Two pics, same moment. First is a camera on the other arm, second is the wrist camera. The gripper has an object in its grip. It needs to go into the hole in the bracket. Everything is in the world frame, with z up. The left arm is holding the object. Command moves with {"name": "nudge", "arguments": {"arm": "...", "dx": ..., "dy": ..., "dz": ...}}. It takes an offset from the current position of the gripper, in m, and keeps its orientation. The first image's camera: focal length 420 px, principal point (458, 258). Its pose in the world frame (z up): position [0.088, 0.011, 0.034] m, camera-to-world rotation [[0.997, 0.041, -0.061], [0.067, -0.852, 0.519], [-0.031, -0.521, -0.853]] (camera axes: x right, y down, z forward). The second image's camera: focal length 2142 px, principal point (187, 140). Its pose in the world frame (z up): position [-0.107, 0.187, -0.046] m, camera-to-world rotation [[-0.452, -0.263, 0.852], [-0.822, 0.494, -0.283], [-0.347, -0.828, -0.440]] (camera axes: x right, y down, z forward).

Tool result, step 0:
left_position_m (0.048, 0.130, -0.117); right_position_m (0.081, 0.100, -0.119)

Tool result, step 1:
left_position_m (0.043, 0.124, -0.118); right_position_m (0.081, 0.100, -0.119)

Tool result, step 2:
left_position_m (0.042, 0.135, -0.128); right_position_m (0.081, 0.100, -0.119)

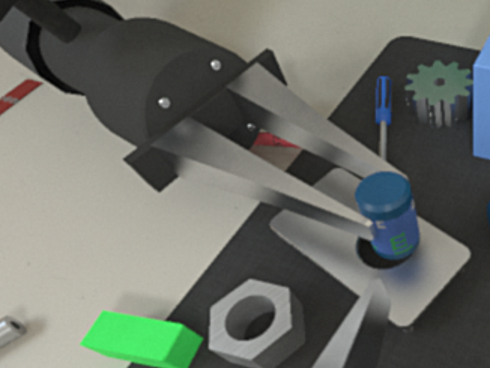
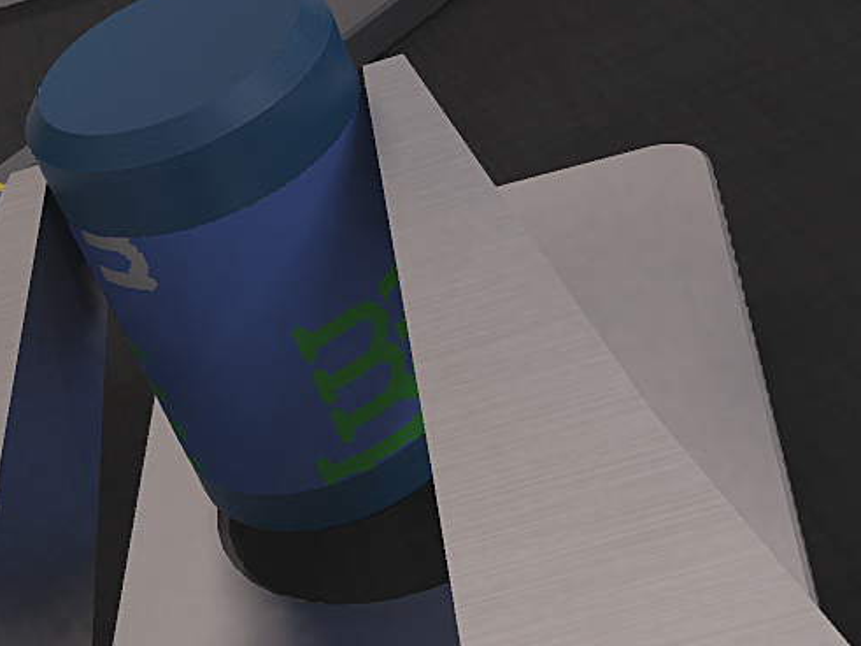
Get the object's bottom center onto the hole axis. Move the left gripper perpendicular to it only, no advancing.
{"name": "nudge", "arguments": {"arm": "left", "dx": -0.006, "dy": -0.001, "dz": 0.000}}
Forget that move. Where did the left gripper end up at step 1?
(0.043, 0.124, -0.118)
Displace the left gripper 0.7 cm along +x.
{"name": "nudge", "arguments": {"arm": "left", "dx": 0.007, "dy": 0.000, "dz": 0.000}}
